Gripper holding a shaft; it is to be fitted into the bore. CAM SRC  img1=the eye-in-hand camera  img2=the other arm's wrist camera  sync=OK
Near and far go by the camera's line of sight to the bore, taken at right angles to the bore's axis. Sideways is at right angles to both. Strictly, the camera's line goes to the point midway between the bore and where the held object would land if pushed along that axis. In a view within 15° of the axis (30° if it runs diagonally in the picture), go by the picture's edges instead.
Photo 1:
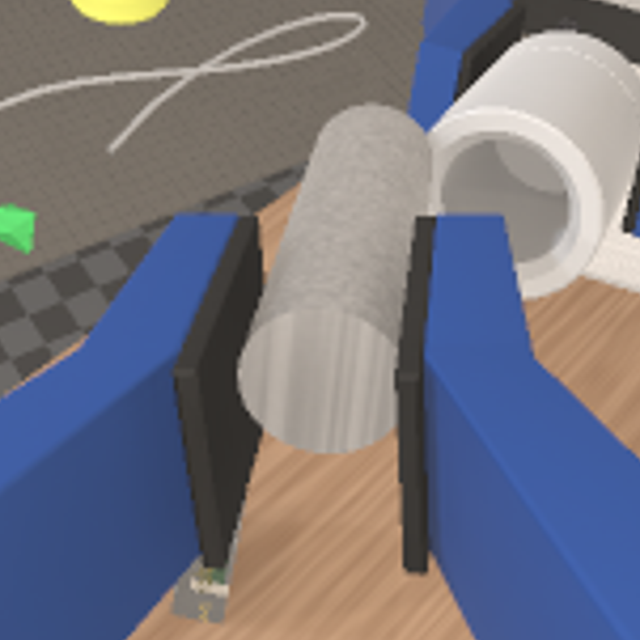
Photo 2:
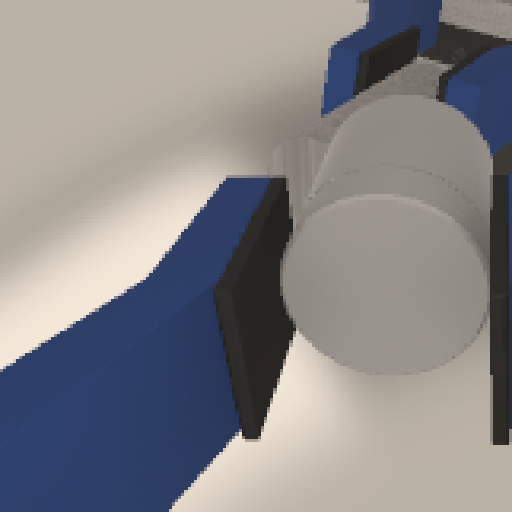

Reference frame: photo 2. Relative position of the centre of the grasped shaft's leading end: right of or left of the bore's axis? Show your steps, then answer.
Leading end at (308, 180), bore at (409, 173)
Gap along the axis ≈ 2.3 mm
Pushed straight in, it lands at (306, 186)
Its miss has a component of 93.8 px left
Scale that way ≈ 6.46 px/mm
Offset = 93.8 / 6.46 = 14.5 mm
=> Left

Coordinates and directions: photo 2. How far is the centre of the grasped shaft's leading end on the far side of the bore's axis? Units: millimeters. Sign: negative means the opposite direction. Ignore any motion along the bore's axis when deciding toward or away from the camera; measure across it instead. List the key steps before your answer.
Photo 2: leading end at (308, 180), bore at (409, 173)
Photo 1: leading end at (373, 160), bore at (500, 208)
Let g be the gap along the axis, d the offset away from photo 2's camera, and s the offset to the right in photo 2
s ≈ -14.5 mm
In photo 2 it looks -4.5 mm out along the axis: 0.42 g - 0.9 d - 0.11 s = -4.5
In photo 1 it looks -16.1 mm across the axis (right is positive): -0.66 d + 0.75 s = -16.1
Solving: g = 2.5 mm, d = 7.9 mm
=> 7.9

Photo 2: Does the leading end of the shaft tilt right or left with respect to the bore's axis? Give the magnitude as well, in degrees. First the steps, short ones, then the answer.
Leading end at (308, 180)
50 mm back along its center line: (422, 97)
If it were straight, that would be at (354, 79)
The difference has a component of 70.0 px right
At about 4.82 px/mm, that's 70.0 / 4.82 = 14.5 mm
Its back end leans asin(14.5 / 50) = 17° that way, so its leading end points left
=> 17° left

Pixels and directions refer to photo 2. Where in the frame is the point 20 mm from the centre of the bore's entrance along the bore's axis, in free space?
(419, 125)

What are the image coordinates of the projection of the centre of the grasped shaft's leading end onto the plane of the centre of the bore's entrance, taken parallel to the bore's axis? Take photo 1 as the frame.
(380, 154)

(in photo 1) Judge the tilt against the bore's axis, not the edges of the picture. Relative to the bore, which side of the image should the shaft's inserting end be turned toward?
Right

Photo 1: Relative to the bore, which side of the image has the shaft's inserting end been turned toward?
Left

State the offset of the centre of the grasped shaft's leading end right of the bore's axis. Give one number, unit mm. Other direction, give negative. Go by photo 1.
-15.6

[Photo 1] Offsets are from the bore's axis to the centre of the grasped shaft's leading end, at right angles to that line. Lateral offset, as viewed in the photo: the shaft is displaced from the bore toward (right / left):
Left
